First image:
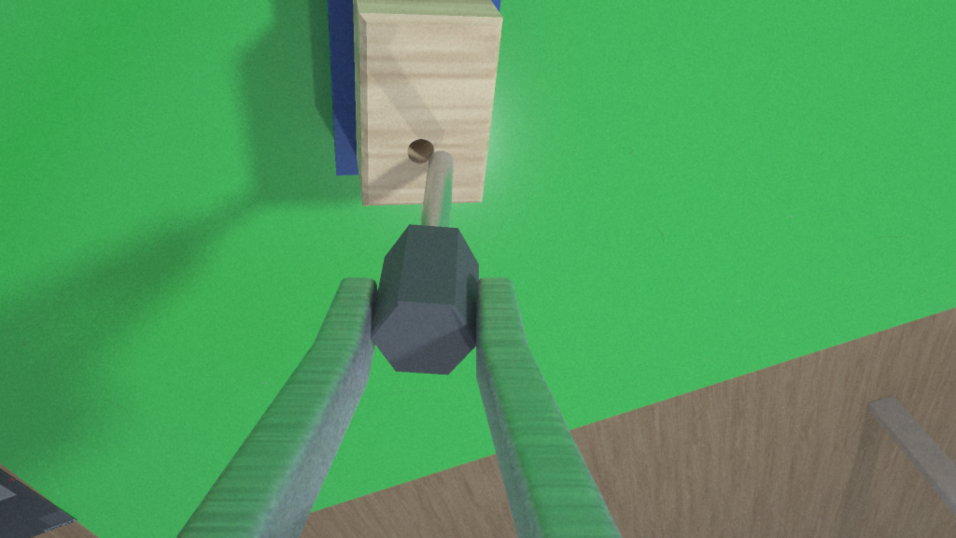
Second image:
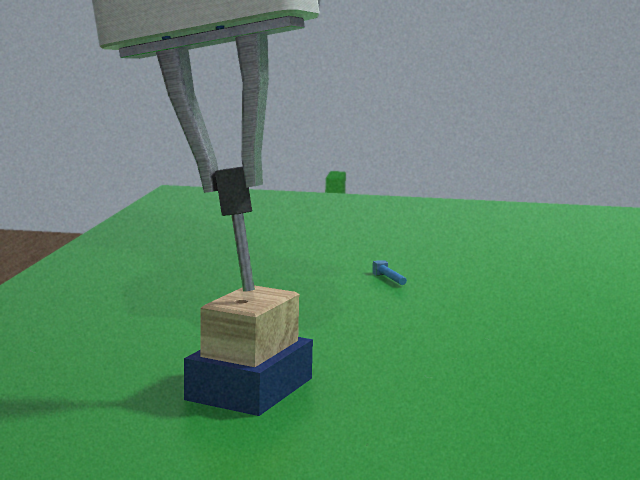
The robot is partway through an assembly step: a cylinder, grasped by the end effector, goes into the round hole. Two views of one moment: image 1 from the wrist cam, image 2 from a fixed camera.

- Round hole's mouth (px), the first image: (420, 151)
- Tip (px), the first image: (441, 162)
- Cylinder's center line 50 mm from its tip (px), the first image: (430, 268)
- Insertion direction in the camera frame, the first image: [-0.20, -0.62, 0.76]
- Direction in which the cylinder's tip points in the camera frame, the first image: [0.00, -0.59, 0.80]
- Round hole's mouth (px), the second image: (241, 301)
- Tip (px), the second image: (248, 290)
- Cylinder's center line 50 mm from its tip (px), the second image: (236, 207)
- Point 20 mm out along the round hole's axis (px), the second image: (241, 269)
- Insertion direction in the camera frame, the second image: [-0.03, 0.98, 0.22]
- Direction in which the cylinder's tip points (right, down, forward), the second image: [0.14, 0.98, 0.11]
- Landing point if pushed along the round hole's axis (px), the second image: (248, 302)
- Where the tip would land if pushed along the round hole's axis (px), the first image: (437, 149)

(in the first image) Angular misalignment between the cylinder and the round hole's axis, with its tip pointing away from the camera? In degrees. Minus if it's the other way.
5

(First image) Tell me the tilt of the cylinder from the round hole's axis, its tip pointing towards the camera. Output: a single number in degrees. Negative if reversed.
-5

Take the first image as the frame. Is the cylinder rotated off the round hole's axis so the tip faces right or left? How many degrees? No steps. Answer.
Right, 11°

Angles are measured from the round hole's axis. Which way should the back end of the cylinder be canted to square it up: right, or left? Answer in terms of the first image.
It should be canted right.

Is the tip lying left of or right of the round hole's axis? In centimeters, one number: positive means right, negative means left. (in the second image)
0.5

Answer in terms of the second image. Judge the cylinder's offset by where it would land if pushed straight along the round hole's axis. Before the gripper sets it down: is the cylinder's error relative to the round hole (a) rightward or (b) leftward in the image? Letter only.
a
